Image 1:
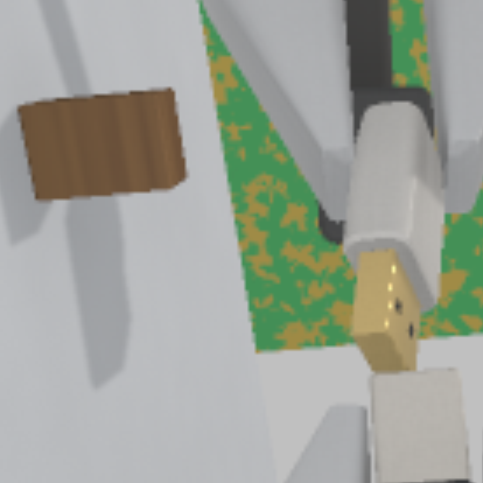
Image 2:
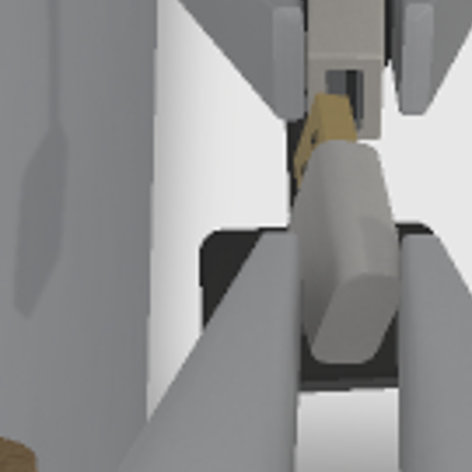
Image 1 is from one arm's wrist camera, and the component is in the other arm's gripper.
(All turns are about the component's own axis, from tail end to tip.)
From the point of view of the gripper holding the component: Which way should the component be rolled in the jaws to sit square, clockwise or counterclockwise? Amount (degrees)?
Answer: 16° counterclockwise

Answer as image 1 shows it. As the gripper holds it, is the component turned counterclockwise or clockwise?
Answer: Counterclockwise
